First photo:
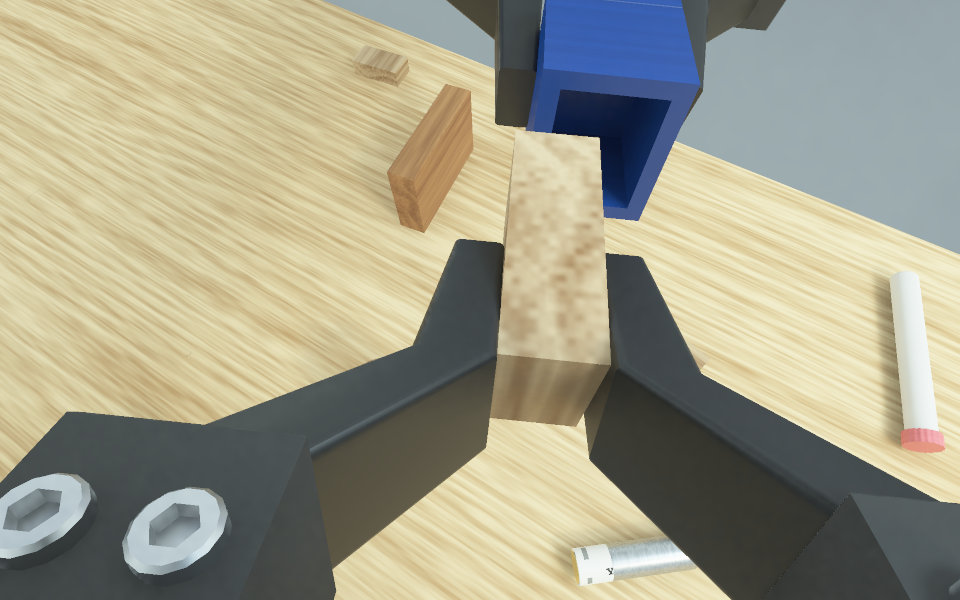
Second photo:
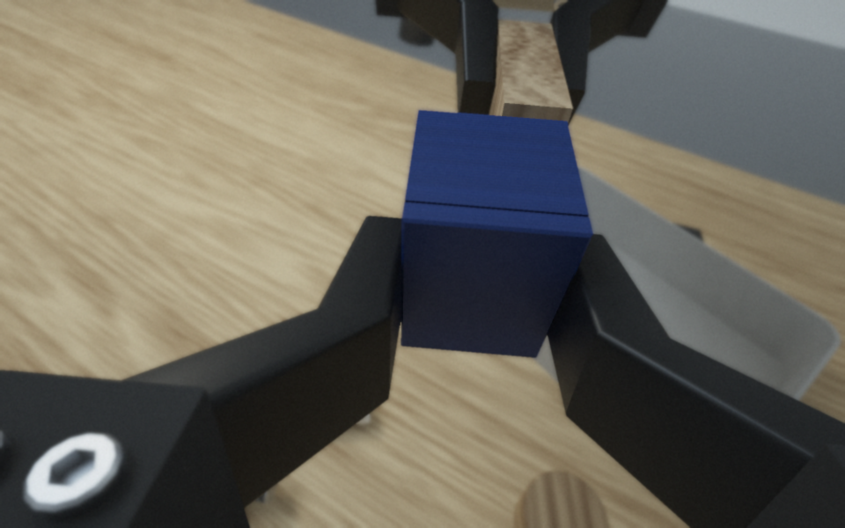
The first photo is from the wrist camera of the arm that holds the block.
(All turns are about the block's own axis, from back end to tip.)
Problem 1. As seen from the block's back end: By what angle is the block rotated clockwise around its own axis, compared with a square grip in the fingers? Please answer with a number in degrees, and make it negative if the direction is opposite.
0

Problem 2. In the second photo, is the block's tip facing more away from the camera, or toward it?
toward
